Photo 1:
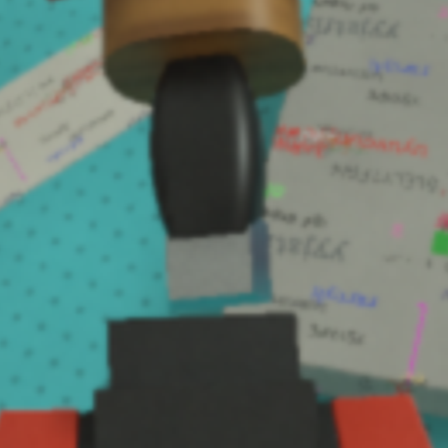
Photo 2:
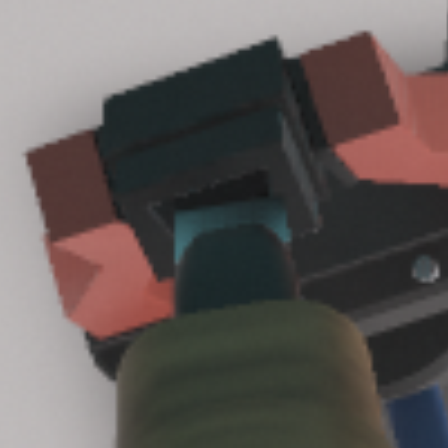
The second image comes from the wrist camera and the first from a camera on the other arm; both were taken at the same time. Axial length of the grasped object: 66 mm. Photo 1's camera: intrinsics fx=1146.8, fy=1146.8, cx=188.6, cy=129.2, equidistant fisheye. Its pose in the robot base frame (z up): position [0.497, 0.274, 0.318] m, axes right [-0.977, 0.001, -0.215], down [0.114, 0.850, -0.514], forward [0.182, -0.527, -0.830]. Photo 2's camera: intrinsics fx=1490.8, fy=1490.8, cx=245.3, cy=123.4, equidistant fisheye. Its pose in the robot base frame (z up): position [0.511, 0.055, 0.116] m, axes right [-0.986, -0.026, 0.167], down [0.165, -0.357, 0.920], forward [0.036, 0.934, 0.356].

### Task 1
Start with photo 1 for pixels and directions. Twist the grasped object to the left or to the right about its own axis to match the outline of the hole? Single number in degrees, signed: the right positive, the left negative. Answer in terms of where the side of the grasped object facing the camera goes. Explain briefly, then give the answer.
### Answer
Across its tip, its midline runs from [166, 305] to [264, 297]
Matched to the hole, that would run from [164, 303] to [265, 299]
So it's rolled about 11° to the left
So: 11

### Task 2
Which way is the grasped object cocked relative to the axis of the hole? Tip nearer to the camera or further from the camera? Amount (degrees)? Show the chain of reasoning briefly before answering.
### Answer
Tip at [215, 301]
30 mm back along its center line: [205, 78]
If it were straight, that would be at [205, 79]
The difference has a component of 1.1 px nearer to the camera
At about 3.31 px/mm, that's 1.1 / 3.31 = 0.3 mm
Its tail end leans asin(0.3 / 30) = 1° that way, so its tip points further from the camera
So: further, 1°

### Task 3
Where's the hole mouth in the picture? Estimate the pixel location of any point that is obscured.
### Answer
[202, 328]

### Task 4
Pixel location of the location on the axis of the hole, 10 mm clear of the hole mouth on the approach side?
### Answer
[199, 250]

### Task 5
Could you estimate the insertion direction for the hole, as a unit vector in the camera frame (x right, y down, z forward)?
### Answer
[0.03, 0.92, -0.40]

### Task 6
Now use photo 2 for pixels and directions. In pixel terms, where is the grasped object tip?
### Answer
[232, 223]

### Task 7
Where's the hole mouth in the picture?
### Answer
[219, 213]

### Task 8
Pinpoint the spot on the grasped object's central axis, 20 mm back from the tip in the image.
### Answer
[241, 324]

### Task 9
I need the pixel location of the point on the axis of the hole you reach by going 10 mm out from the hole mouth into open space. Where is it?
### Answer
[222, 259]

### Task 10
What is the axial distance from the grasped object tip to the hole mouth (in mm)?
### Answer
3.3 mm

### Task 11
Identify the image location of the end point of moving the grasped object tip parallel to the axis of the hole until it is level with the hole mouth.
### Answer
[231, 209]

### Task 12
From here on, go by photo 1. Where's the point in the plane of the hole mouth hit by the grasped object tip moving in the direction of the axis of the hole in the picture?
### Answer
[216, 328]

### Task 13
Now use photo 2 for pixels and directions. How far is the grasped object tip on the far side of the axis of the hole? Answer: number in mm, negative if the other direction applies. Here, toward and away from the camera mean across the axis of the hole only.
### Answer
-0.5

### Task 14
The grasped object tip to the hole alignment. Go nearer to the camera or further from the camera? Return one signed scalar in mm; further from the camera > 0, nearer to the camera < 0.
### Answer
0.5
